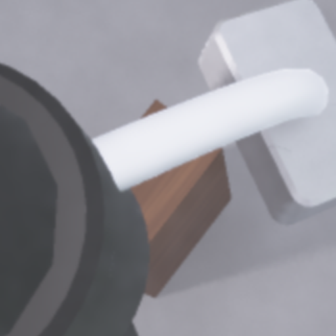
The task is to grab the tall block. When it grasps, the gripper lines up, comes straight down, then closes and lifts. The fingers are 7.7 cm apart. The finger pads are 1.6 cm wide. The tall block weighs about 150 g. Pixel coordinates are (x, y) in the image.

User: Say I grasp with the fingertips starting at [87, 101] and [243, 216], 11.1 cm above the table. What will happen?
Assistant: It's held firmly, and lifts cleanly.
